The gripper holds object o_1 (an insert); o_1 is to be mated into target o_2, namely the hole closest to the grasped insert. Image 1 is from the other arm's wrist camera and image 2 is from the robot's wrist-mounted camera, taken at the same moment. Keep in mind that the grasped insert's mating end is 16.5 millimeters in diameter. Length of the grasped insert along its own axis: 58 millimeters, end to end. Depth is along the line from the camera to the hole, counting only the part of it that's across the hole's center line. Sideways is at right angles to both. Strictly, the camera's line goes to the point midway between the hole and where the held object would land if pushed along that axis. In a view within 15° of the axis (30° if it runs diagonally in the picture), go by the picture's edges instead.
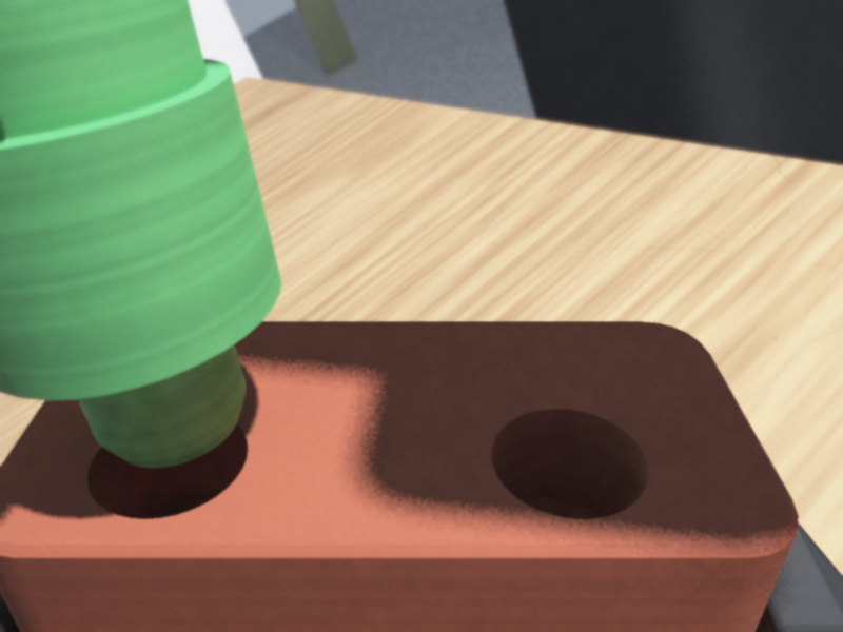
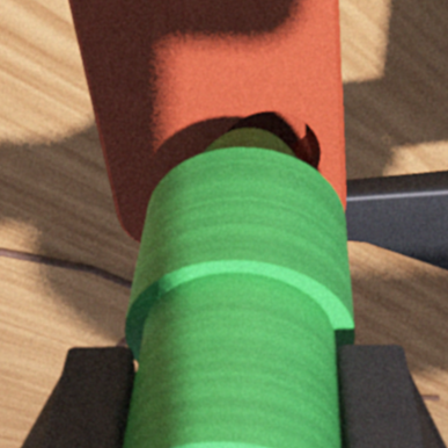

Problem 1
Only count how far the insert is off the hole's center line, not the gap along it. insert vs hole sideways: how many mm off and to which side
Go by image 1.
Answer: 1.8 mm, right

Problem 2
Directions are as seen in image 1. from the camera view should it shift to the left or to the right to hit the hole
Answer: to the left

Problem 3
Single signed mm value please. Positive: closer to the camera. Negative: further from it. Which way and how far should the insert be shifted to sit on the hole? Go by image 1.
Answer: 2.9

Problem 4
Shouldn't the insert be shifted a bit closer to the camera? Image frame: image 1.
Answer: Yes

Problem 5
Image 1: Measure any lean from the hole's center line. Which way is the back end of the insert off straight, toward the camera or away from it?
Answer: Away from the camera, by 5°.

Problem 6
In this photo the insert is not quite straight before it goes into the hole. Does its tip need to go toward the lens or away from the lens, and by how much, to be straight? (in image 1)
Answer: Away from the lens, 5°
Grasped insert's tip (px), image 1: [179, 425]
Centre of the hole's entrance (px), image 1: [169, 459]
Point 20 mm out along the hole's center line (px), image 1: [128, 304]
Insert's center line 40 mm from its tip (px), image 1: [41, 54]
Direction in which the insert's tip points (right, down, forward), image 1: [0.11, 0.85, 0.51]
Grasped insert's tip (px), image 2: [249, 160]
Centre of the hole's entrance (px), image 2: [270, 155]
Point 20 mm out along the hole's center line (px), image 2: [272, 229]
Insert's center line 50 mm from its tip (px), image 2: [233, 436]
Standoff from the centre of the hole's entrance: 1.8 mm
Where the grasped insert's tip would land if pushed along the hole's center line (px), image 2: [249, 154]
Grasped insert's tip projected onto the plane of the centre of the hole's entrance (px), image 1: [182, 437]
